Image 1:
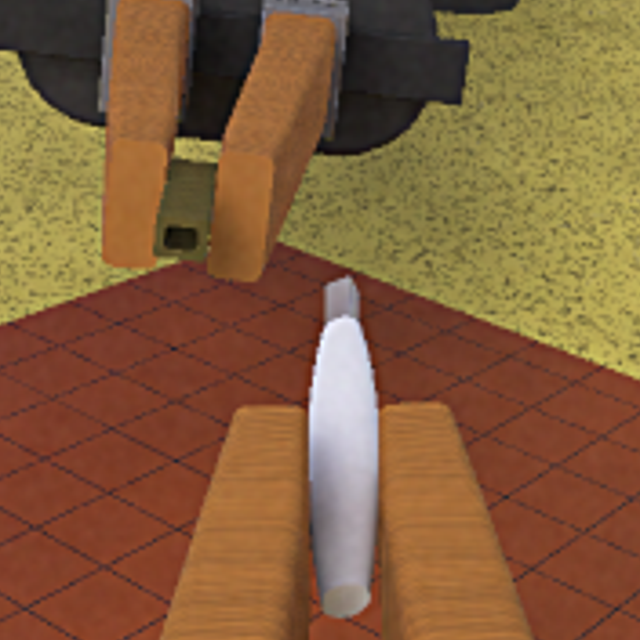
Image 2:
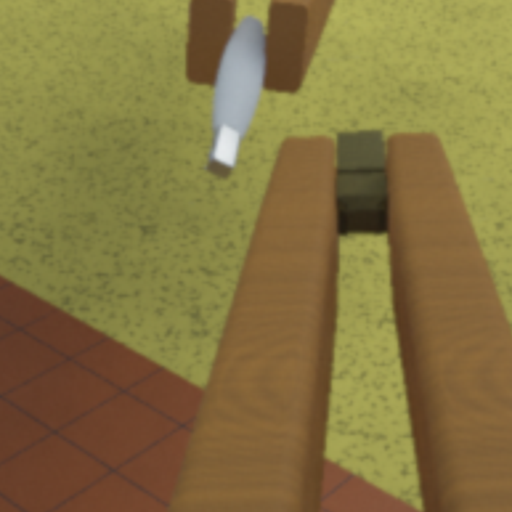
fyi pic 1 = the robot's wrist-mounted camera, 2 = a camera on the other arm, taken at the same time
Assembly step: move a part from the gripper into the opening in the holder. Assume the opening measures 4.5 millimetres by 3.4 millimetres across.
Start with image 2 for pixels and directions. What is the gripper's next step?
Twist the part 31° clockwise, as seen from its back end. Move the part 21.3 mm right and 6.6 mm toward the camera. Then slide it straight in.

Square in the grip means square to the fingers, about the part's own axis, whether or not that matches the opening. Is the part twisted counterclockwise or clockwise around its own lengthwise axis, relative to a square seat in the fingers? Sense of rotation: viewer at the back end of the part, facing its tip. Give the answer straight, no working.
Counterclockwise
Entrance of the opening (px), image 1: (181,239)
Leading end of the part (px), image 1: (341,288)
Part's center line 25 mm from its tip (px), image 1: (342,373)
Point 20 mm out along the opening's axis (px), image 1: (168,301)
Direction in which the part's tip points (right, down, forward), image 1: [-0.03, -0.40, 0.92]
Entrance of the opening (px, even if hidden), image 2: (360,148)
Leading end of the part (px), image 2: (219,168)
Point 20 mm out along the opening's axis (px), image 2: (359,101)
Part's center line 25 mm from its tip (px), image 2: (233,109)
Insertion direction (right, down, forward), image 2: [0.03, 0.31, -0.95]
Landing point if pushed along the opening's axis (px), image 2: (218,175)
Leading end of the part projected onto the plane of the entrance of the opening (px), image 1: (340,281)

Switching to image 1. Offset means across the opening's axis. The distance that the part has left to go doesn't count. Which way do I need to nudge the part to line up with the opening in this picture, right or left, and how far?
Left, 22.0 mm

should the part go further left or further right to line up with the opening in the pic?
further left
